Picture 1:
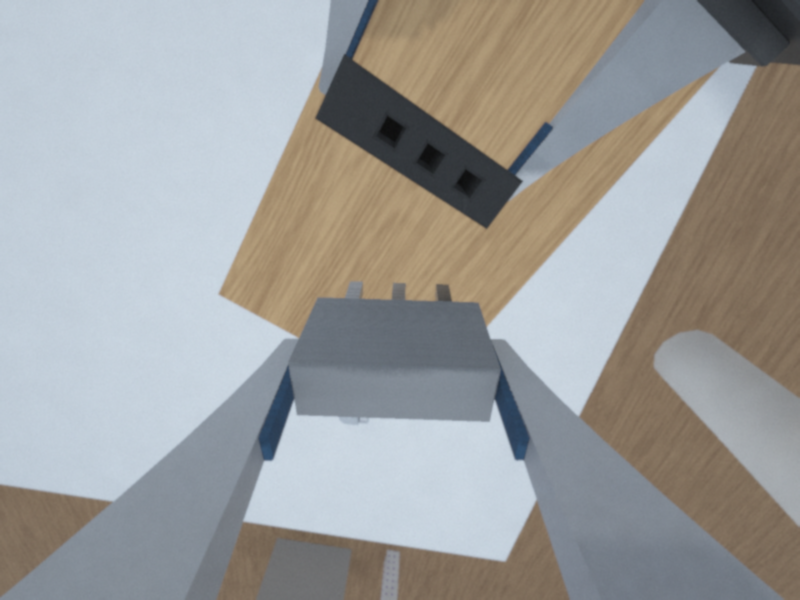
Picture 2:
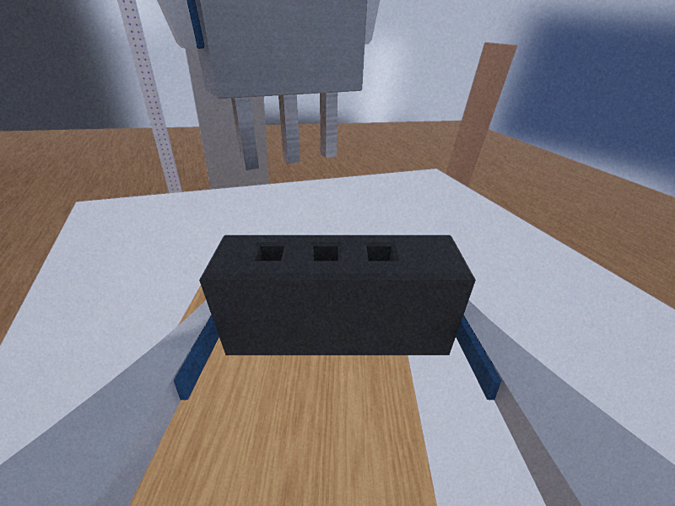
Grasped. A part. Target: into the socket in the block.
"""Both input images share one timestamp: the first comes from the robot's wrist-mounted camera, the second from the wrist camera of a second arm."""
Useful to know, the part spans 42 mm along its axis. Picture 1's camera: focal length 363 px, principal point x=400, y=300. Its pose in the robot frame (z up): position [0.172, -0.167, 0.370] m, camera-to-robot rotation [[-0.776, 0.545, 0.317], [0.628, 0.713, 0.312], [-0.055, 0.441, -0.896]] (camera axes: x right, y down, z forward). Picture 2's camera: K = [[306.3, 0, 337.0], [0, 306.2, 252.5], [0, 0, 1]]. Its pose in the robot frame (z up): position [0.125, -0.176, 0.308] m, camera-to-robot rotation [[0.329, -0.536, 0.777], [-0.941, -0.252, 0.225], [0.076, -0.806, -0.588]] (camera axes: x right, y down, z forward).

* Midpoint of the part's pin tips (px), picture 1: x=399, y=288

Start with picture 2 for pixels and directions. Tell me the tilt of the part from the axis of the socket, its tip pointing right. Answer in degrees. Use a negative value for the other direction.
-1

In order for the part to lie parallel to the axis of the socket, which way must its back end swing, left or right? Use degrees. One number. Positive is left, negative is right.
+1
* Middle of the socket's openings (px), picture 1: x=430, y=159
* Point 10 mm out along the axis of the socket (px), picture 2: x=323, y=209
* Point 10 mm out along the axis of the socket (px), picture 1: x=434, y=165
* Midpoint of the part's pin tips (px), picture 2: x=291, y=161

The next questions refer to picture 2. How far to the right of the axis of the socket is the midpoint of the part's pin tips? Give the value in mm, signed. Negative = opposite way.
-6.7

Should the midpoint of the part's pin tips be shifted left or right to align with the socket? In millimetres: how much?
Right, 6.7 mm

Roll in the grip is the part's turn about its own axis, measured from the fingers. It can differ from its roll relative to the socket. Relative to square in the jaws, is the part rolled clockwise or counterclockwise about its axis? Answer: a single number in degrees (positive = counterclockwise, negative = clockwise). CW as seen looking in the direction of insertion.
-1
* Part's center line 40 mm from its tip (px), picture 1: x=393, y=387
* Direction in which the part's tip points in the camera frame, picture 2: [-0.02, 0.82, 0.57]
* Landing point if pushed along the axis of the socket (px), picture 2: x=294, y=187
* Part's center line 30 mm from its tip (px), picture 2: x=283, y=31
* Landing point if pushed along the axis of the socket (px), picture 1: x=399, y=276
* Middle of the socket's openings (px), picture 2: x=325, y=250

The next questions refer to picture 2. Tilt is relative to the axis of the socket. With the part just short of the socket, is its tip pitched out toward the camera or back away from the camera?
Out toward the camera

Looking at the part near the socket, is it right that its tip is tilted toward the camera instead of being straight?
Yes
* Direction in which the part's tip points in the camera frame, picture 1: [0.02, -0.49, 0.87]

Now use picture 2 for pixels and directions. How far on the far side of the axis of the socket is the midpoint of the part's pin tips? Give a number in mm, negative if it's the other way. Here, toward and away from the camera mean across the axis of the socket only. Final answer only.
+33.6

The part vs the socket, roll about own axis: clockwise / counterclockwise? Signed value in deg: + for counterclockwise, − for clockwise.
+30

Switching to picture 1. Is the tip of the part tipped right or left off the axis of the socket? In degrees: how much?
Right, 2°
